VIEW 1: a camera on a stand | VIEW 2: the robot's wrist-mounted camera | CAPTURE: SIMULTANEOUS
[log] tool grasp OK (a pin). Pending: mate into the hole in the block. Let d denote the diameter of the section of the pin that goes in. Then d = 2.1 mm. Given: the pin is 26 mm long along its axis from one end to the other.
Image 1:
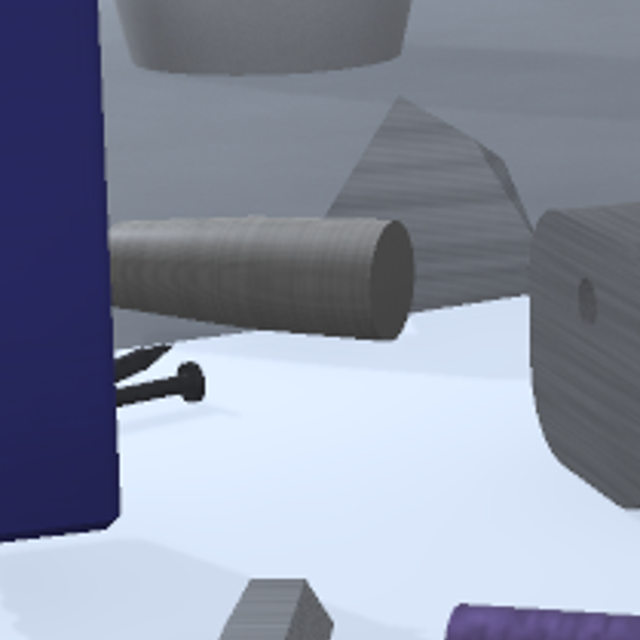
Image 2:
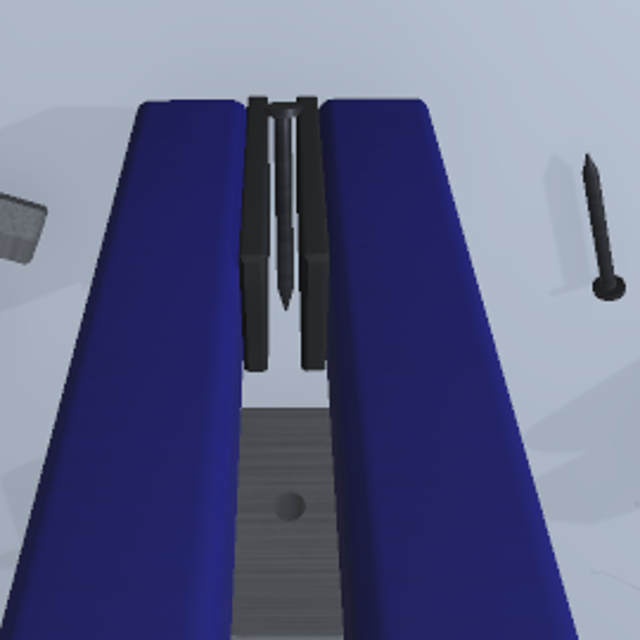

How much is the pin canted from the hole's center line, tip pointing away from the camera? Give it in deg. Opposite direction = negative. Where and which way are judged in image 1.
-4
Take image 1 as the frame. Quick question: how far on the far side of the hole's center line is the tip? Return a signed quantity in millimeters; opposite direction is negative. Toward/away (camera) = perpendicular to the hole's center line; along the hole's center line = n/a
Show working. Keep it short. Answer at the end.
Image 1: tip at (172, 345), hole at (587, 302)
Image 2: tip at (286, 310), hole at (289, 506)
Let g be the gap along the axis, d the offset away from image 1's camera, and s the offset downward in image 1
s ≈ -0.2 mm
In image 1 it looks 38.9 mm out along the axis: 0.93 g + 0.36 d = 38.9
In image 2 it looks -0.3 mm across the axis (right is positive): 0.97 d - 0.26 s = -0.3
Solving: g = 42.0 mm, d = -0.4 mm
So: -0.4
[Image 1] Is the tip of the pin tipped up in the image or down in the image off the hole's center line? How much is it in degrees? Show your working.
Tip at (172, 345)
10 mm back along its center line: (74, 390)
If it were straight, that would be at (66, 356)
The difference has a component of 34.6 px down in the image
At about 10.84 px/mm, that's 34.6 / 10.84 = 3.2 mm
Its tail end leans asin(3.2 / 10) = 19° that way, so its tip points up in the image
So: Up, 19 deg
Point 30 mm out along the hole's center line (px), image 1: (294, 333)
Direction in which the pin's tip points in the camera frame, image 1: [0.88, -0.40, 0.25]
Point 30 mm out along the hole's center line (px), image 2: (288, 373)
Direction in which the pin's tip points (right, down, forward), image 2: [0.02, 0.96, 0.27]
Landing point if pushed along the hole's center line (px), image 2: (287, 507)
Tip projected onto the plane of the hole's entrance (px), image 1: (588, 301)
